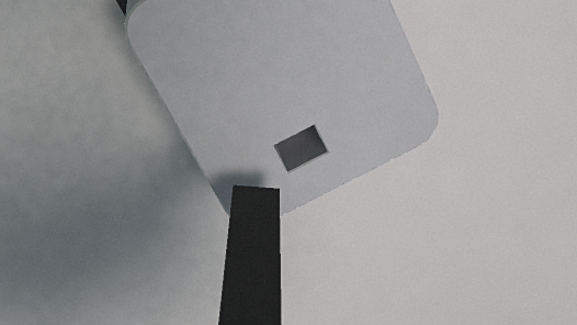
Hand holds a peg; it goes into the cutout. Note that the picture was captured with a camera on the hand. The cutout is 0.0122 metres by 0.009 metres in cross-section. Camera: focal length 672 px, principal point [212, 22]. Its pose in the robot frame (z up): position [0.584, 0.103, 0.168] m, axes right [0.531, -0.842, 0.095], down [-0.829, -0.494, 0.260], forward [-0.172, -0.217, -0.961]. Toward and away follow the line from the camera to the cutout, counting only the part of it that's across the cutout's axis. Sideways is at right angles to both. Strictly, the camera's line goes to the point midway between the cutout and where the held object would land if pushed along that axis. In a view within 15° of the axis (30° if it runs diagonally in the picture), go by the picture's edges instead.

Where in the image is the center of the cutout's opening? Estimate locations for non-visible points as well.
[301, 149]

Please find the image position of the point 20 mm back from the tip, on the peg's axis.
[253, 248]

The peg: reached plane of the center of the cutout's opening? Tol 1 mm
No

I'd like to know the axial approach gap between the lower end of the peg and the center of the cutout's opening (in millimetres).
10.8 mm

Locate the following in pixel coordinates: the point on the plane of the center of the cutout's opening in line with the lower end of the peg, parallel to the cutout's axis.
[249, 179]

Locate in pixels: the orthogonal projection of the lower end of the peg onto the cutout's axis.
[310, 167]

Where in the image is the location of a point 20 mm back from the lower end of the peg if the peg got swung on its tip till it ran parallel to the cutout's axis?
[269, 244]

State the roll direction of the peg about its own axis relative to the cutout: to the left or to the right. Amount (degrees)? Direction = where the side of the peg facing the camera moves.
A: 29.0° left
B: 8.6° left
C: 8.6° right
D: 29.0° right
D

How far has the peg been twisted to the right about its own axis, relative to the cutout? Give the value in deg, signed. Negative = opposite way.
29.0

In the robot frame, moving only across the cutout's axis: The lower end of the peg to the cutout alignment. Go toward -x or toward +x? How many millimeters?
+x, 14.4 mm

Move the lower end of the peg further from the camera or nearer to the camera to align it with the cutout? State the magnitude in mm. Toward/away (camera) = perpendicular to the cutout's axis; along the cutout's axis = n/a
Nearer, 2.6 mm

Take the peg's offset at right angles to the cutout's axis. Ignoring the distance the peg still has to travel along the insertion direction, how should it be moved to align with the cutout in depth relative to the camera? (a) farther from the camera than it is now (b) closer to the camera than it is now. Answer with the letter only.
b

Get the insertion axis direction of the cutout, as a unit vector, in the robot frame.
[0.00, 0.00, -1.00]

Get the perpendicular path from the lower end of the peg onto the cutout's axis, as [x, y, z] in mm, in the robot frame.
[14.4, -7.5, 0.0]

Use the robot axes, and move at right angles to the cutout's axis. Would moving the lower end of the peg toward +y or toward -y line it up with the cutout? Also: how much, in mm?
-y, 7.5 mm

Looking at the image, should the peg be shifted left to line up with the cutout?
No

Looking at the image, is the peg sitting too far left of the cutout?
Yes

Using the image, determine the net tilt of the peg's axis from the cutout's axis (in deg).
10.8°
